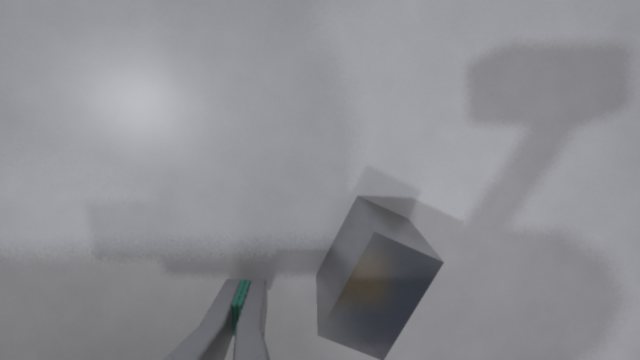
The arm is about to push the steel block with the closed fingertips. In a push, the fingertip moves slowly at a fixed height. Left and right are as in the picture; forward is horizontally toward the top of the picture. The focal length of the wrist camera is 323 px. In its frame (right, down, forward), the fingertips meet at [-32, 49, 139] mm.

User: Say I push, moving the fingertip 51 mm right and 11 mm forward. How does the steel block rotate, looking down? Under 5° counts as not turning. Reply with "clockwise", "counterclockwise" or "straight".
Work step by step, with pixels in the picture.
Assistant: The push goes from [246, 293] to [365, 269].
In the picture, it goes mostly right.
The center of mass is at [369, 269]. Projected to the push's height, it's at [364, 257].
The push's line passes below the center of mass.
Pushing right, below the center of mass, turns it counterclockwise.
Answer: counterclockwise
